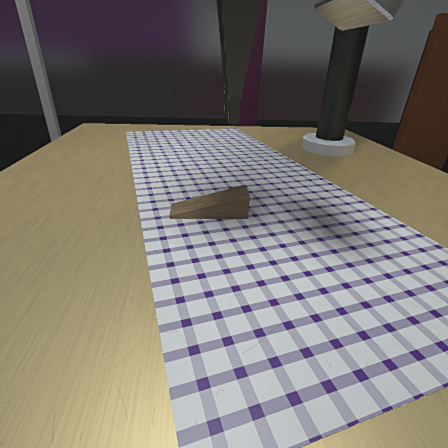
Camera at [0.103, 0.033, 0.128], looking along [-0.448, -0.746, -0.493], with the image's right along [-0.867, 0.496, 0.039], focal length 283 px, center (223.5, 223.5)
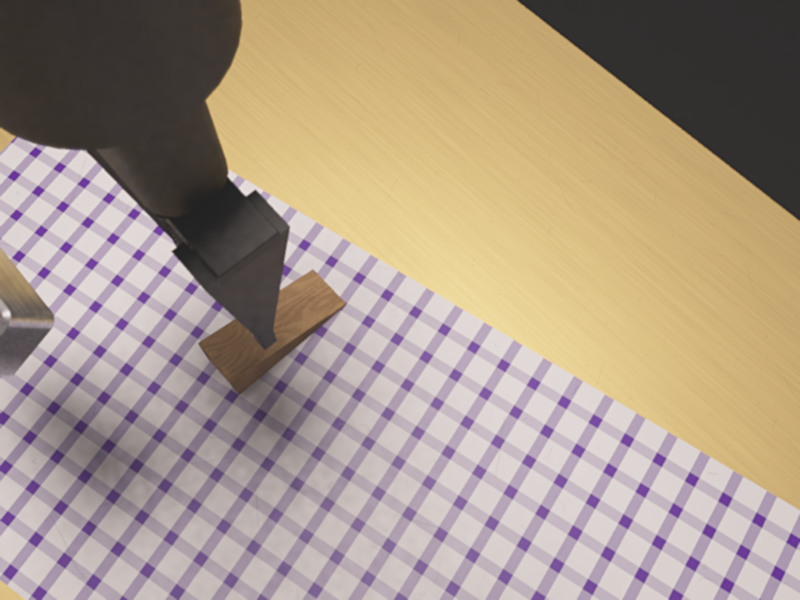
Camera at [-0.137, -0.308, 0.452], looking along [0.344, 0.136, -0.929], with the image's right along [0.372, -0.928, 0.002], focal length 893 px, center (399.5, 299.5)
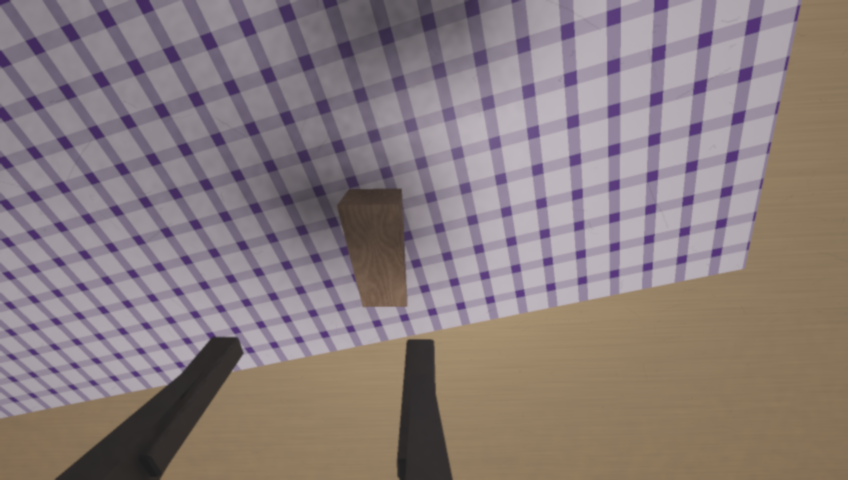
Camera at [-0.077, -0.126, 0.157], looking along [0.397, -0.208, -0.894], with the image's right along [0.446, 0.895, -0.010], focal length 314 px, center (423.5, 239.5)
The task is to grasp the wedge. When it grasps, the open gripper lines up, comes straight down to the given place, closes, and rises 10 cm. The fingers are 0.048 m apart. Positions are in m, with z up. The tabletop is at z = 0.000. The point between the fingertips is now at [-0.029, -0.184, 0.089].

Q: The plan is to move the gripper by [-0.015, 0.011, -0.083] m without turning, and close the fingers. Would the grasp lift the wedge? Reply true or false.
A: true

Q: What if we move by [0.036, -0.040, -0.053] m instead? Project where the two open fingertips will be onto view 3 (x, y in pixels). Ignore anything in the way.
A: [283, 339] and [376, 341]

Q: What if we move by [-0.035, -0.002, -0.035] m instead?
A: [221, 204] and [359, 206]
